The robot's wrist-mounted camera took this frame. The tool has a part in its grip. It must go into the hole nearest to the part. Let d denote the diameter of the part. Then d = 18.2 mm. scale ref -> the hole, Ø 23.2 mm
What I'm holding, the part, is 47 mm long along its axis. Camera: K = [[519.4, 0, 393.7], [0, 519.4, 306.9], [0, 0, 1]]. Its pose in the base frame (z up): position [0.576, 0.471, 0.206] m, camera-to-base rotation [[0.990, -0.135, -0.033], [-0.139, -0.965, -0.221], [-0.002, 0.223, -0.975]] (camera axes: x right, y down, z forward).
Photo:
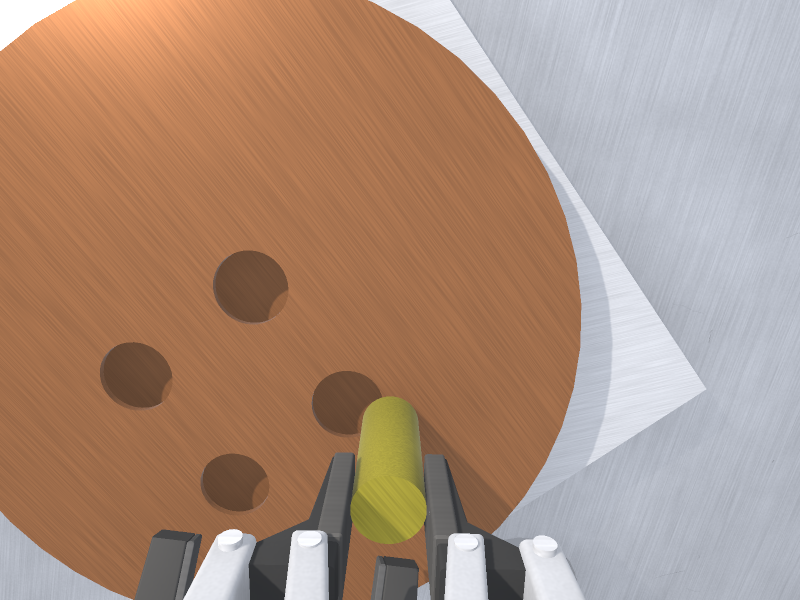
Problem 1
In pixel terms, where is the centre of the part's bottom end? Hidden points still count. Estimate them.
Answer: x=390, y=422
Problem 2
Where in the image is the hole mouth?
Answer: x=347, y=404
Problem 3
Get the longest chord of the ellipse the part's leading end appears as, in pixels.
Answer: 56 px
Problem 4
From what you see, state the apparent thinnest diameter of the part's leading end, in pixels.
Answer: 51 px
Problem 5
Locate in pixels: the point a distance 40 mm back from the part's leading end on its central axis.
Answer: x=388, y=492
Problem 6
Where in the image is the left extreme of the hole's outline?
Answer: x=311, y=400
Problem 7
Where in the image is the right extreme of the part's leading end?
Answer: x=417, y=425
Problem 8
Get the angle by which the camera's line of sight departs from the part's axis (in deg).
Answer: 25 deg
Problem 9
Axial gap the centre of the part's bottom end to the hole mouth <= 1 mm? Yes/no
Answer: Yes
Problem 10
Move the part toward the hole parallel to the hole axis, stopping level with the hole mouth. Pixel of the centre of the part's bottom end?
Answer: x=390, y=422
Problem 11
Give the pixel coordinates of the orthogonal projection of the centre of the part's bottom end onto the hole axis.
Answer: x=347, y=404
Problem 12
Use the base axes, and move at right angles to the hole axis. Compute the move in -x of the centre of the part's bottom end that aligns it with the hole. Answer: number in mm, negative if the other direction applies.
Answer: 12.9
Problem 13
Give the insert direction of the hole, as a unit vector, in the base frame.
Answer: [0.00, 0.00, -1.00]
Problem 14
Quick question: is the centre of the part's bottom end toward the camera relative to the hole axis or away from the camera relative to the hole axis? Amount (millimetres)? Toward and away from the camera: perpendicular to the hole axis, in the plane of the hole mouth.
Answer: Away, 4.4 mm
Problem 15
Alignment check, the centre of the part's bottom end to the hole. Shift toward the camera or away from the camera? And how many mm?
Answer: Toward, 4.4 mm
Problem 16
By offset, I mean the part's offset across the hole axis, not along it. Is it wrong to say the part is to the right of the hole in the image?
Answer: No
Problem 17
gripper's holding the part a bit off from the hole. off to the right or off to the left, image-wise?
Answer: to the right
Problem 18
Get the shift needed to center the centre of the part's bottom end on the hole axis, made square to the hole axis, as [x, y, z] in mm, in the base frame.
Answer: [-12.9, 8.0, 0.0]
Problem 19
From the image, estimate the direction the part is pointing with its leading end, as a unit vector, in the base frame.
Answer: [0.00, 0.00, -1.00]
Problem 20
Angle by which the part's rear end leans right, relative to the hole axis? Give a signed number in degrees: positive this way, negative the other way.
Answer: 0
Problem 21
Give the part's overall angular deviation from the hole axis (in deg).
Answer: 0 deg
